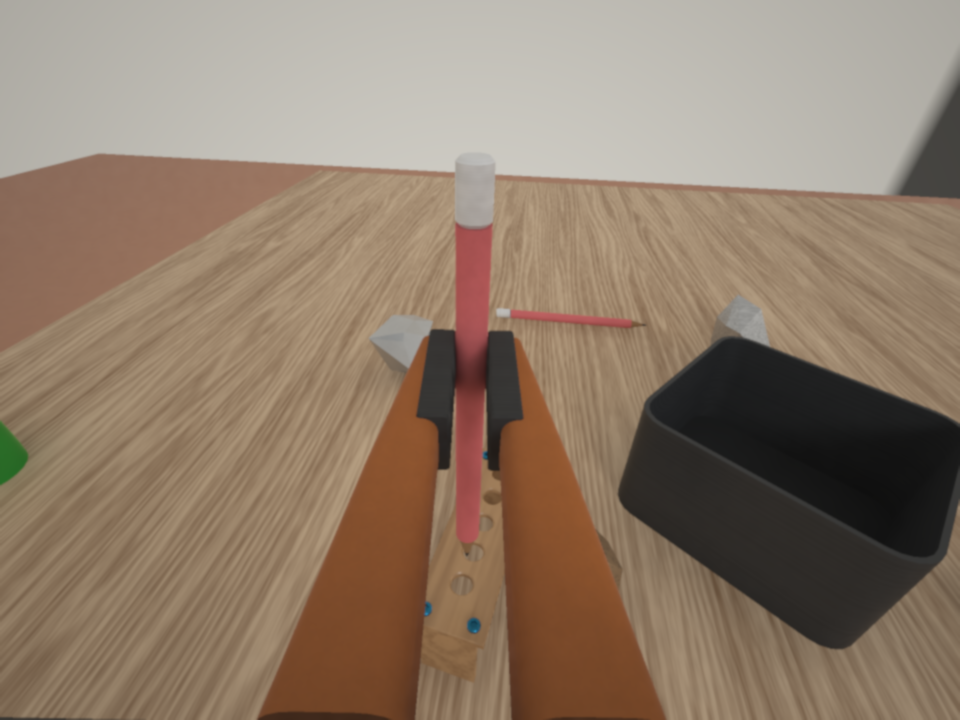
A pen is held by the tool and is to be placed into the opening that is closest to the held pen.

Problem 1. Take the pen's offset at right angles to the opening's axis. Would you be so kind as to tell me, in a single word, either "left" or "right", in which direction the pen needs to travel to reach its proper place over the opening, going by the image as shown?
left
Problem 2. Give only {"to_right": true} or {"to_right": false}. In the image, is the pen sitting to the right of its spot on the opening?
{"to_right": true}
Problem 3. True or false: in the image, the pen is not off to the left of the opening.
True
